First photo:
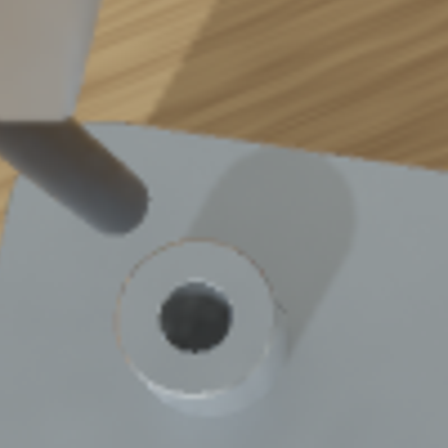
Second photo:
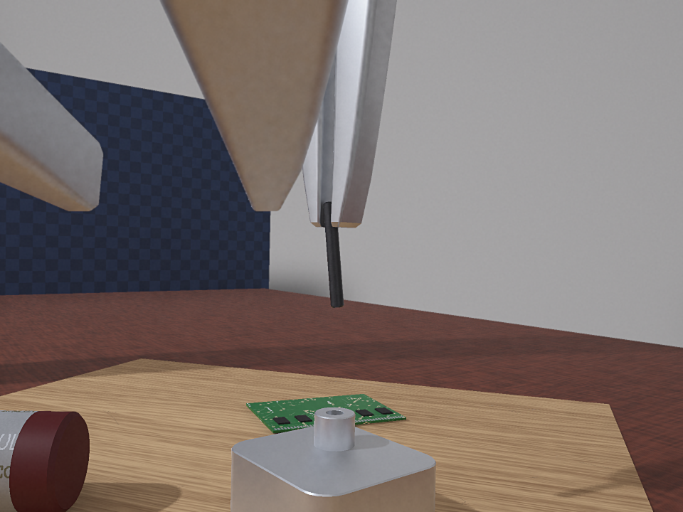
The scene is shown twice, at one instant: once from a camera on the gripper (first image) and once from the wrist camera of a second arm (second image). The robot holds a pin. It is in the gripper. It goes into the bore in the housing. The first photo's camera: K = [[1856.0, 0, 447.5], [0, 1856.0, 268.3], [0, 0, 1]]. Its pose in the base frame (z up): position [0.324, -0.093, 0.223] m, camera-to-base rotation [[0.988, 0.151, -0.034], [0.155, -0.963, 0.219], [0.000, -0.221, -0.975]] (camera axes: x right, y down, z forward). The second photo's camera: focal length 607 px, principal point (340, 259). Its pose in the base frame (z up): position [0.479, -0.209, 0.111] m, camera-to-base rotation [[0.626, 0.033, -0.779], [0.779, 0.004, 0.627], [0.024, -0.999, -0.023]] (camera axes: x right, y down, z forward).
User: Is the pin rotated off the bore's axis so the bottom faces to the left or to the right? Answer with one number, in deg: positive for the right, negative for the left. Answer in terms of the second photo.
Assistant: 6
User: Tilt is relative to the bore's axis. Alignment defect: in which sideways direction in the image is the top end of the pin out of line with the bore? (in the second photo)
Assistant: Left
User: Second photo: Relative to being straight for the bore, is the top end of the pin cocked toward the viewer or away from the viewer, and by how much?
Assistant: Away from the viewer, 5°
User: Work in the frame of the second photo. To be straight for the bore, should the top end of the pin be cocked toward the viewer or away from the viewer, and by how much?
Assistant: Toward the viewer, 5°
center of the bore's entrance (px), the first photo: (195, 317)
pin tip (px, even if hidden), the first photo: (118, 204)
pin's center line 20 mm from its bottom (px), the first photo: (25, 127)
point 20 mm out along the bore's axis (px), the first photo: (165, 271)
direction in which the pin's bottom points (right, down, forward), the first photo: [0.13, 0.22, 0.97]
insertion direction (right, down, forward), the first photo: [0.00, 0.22, 0.98]
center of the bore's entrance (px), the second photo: (334, 412)
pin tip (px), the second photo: (337, 307)
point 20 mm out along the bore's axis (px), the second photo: (336, 361)
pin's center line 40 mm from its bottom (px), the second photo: (329, 206)
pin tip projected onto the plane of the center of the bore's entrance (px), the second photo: (334, 412)
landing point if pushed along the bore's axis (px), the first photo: (191, 312)
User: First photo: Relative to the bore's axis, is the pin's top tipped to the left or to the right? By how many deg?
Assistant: left, 8°
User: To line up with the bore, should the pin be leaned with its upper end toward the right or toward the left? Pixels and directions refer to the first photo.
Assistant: Its upper end should be leaned toward the right.
